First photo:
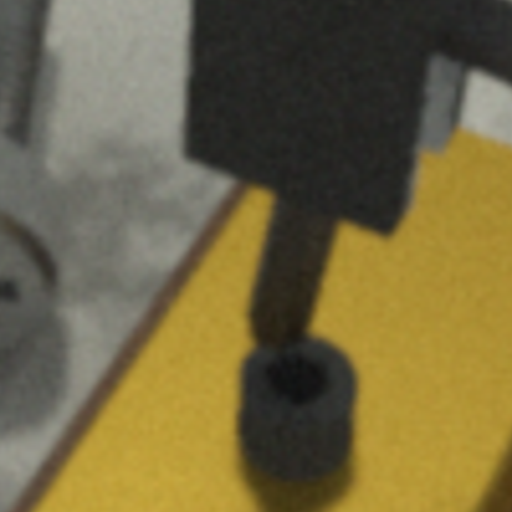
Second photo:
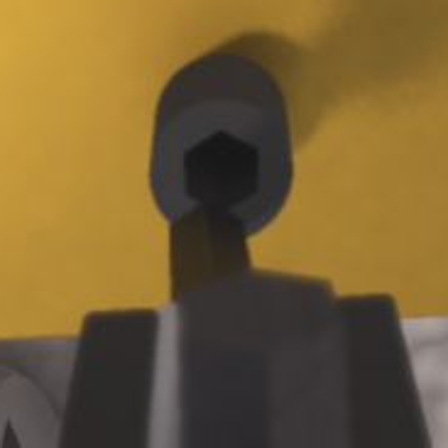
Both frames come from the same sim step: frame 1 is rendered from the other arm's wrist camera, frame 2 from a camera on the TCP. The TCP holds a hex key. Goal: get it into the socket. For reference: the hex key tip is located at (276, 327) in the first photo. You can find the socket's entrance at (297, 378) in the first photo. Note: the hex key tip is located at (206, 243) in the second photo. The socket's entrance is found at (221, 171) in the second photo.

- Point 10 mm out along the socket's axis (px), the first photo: (300, 322)
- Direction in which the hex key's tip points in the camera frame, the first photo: [-0.06, 0.64, 0.77]
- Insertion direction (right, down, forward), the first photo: [0.04, 0.73, 0.68]
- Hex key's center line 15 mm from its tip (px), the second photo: (215, 322)
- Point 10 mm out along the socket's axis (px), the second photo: (221, 231)
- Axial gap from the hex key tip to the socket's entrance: 5.6 mm
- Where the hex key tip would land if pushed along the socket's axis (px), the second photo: (206, 209)
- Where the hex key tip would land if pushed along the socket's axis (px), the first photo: (275, 358)

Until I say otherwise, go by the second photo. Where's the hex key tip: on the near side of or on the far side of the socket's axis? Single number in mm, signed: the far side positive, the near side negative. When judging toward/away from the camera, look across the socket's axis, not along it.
3.7

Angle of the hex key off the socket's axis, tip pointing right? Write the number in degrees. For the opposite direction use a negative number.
-3

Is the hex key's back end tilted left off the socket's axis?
No

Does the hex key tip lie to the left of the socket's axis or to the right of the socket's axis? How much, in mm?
1.4 mm left

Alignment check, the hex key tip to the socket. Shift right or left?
Right

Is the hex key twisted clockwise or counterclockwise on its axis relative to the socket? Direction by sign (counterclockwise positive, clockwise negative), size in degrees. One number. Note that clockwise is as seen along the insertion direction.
0

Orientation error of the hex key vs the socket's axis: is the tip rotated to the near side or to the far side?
Far side

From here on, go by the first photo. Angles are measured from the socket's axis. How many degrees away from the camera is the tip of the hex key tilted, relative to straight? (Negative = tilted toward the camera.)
7°
